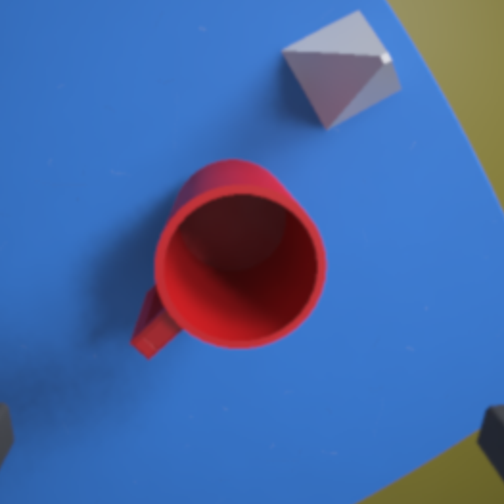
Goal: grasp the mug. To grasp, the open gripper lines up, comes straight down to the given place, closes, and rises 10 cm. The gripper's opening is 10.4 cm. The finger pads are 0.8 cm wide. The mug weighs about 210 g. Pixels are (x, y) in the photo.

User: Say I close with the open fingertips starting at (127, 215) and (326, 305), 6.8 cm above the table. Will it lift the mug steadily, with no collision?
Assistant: Yes.
